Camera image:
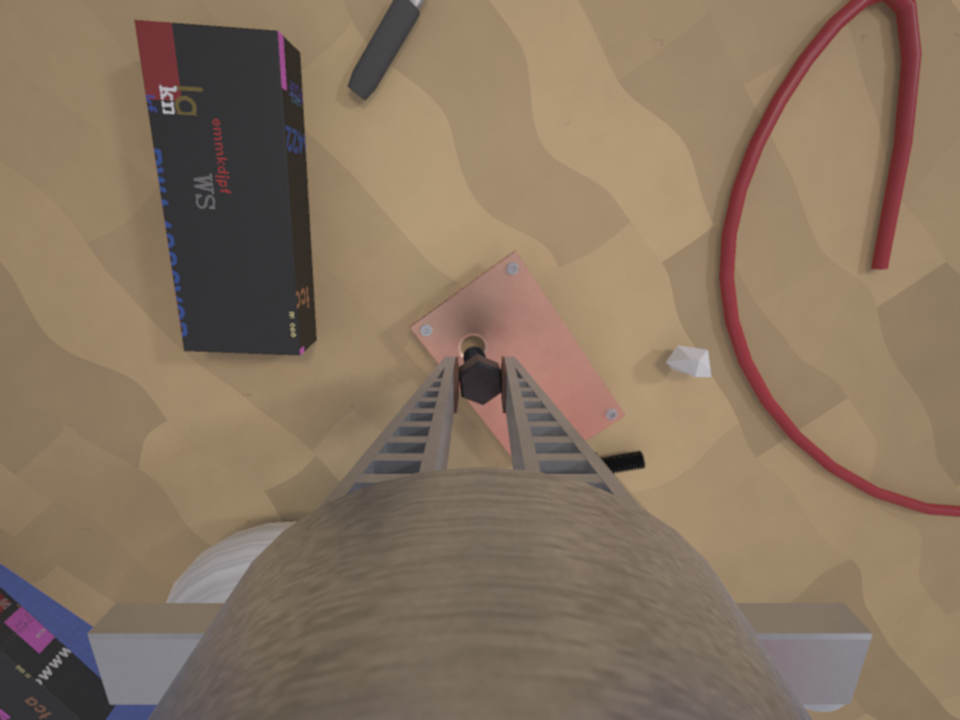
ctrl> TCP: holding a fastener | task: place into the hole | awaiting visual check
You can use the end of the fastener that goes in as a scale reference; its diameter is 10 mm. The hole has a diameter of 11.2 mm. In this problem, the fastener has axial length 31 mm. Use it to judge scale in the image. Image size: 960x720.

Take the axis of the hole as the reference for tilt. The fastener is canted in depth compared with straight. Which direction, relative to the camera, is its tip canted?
Toward the camera
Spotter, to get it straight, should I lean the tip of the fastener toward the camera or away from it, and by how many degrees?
Away from the camera, 2°
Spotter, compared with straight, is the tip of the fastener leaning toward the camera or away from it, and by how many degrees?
Toward the camera, 2°
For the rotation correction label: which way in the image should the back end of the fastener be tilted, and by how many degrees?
Left, 3°
